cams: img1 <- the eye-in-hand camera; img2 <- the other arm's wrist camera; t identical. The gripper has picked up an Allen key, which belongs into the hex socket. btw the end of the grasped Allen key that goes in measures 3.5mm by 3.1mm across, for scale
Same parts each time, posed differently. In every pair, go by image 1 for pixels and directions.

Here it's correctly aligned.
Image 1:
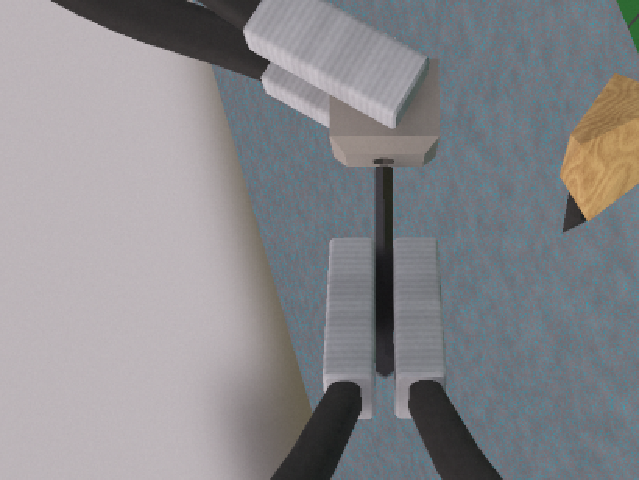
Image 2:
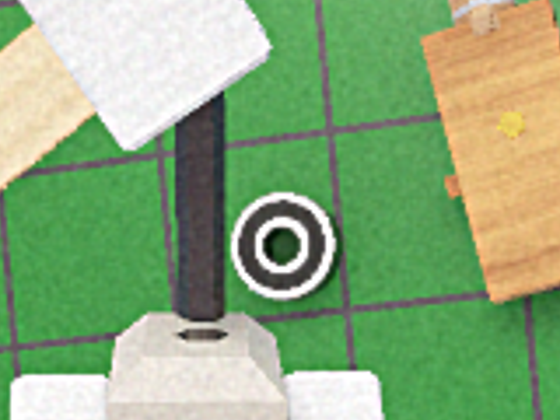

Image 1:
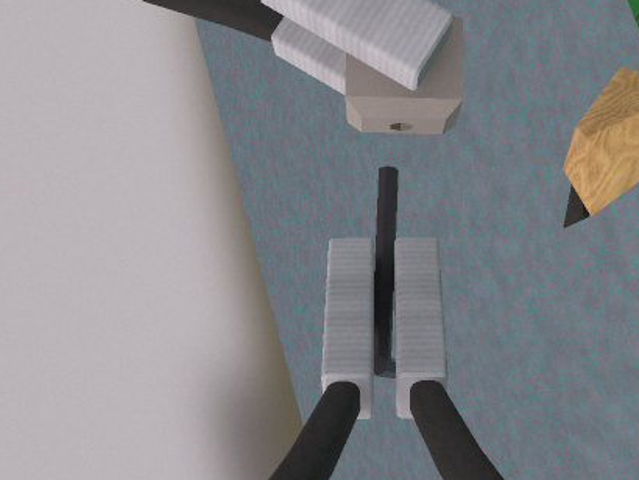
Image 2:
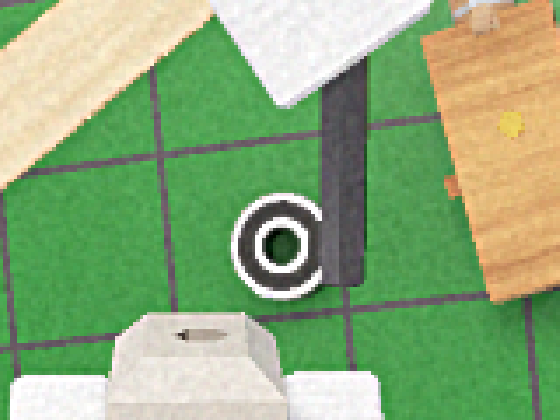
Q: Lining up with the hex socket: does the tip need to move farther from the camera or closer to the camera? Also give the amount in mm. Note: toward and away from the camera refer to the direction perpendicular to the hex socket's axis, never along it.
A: closer, 10 mm
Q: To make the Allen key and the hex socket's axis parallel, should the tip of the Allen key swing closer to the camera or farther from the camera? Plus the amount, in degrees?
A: 0°
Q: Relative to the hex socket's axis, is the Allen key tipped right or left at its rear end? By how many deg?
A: left, 2°
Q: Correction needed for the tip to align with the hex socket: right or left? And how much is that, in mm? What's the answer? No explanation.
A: right, 2 mm

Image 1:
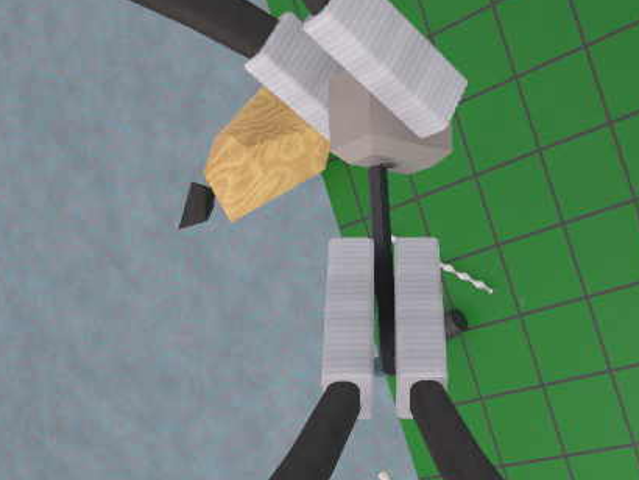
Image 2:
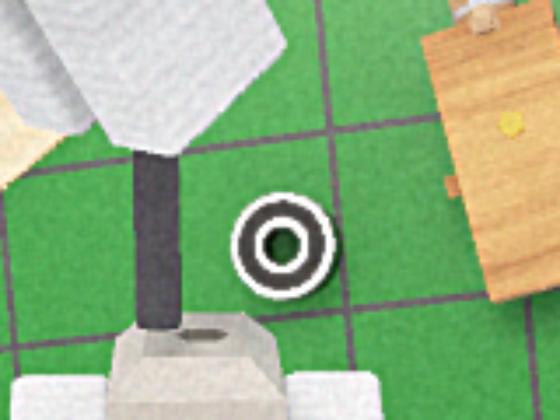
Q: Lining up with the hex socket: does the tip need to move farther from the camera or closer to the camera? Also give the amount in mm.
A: farther, 5 mm
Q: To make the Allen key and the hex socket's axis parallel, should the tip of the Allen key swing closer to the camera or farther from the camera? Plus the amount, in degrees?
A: farther, 2°
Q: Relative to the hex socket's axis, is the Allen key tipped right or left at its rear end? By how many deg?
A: right, 2°
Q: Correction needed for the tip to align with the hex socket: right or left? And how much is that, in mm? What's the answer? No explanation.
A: right, 2 mm

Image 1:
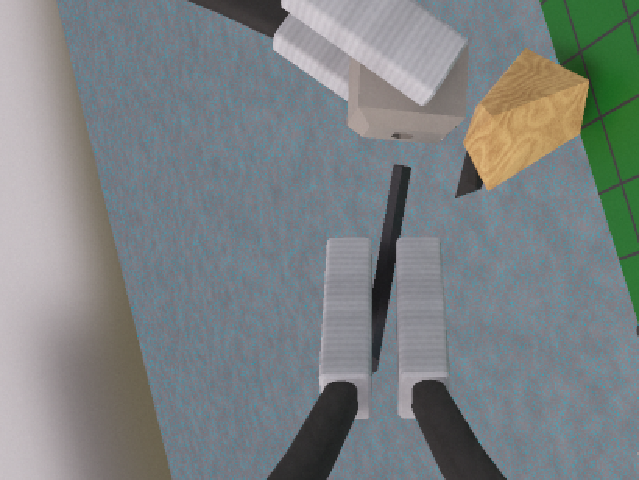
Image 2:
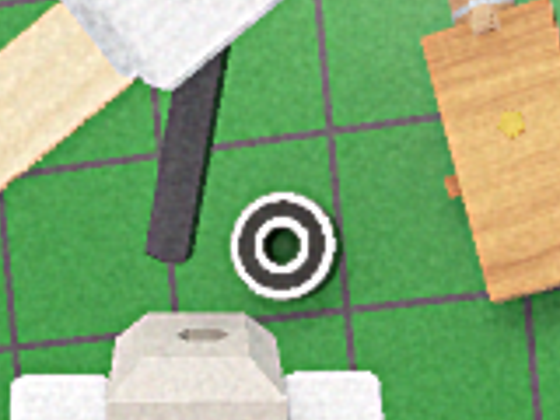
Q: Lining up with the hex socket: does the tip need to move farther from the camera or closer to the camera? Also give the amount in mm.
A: farther, 2 mm
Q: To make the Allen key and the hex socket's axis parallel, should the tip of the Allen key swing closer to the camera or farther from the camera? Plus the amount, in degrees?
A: farther, 9°
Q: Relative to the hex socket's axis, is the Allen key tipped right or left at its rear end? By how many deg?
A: left, 7°
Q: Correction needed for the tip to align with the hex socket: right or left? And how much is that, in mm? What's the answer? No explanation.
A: 0 mm
